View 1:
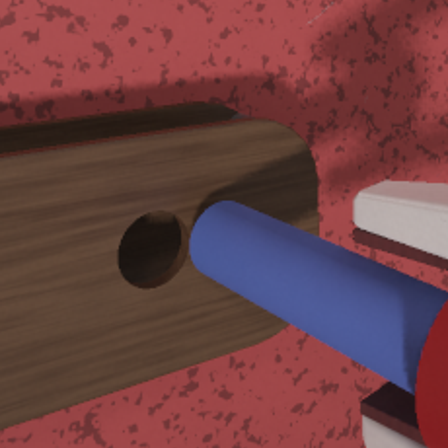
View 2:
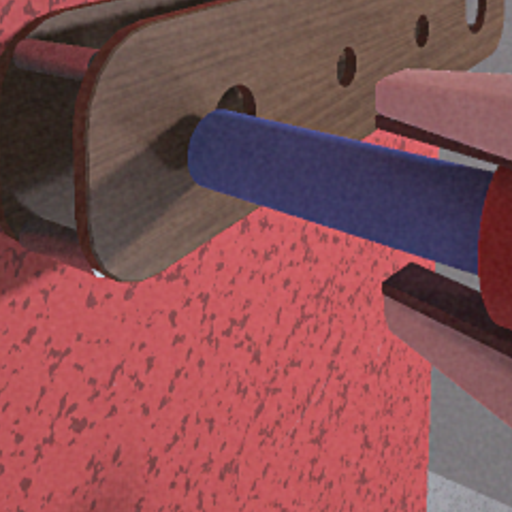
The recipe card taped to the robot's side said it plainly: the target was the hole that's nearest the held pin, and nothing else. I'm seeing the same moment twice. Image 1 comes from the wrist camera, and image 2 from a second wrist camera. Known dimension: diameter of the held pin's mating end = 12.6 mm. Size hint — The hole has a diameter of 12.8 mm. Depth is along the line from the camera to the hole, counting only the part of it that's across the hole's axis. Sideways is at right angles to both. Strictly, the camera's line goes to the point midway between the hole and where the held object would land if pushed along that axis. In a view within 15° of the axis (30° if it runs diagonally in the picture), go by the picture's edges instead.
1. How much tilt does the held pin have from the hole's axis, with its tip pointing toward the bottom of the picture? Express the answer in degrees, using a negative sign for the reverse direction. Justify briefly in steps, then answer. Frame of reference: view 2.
Tip at [215, 148]
50 mm back along its center line: [492, 224]
If it were straight, that would be at [505, 215]
The difference has a component of 10.3 px toward the bottom of the picture
At about 8.28 px/mm, that's 10.3 / 8.28 = 1.2 mm
Its tail end leans asin(1.2 / 50) = 1° that way, so its tip points toward the top of the picture
So: -1
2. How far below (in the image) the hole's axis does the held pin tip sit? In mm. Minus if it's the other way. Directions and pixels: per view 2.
5.1
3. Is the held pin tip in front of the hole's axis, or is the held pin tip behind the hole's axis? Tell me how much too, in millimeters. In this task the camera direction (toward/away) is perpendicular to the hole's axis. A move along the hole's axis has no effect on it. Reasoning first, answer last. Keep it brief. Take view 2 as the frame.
View 2: tip at [215, 148], hole at [234, 120]
View 1: tip at [221, 238], hole at [154, 249]
Let g be the gap along the axis, d the offset away from view 2's camera, and s the offset downward in view 2
s ≈ 5.1 mm
In view 2 it looks -2.2 mm out along the axis: 0.8 g + 0.6 d - 0.01 s = -2.2
In view 1 it looks 8.2 mm out along the axis: 0.51 g - 0.82 d - 0.26 s = 8.2
Solving: g = 4.1 mm, d = -9.1 mm
So: 9.1 mm in front
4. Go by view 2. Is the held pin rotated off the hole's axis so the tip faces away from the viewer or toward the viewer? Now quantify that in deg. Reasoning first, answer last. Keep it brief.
If it were straight, the held pin would be seen about 52° from end-on
It's seen about 48° from end-on
Its tail end leans 52 - 48 = 4° toward the viewer, so its tip points away from the viewer
So: 4° away
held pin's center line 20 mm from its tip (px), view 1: [297, 275]
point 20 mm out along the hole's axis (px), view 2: [328, 139]
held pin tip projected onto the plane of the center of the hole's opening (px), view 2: [196, 143]
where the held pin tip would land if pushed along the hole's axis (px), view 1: [210, 231]
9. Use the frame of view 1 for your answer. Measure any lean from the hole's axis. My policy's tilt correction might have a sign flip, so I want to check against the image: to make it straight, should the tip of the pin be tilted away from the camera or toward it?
The tip should be tilted away from the camera.
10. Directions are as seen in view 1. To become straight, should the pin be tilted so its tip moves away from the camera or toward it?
It should be tilted so its tip moves away from the camera.
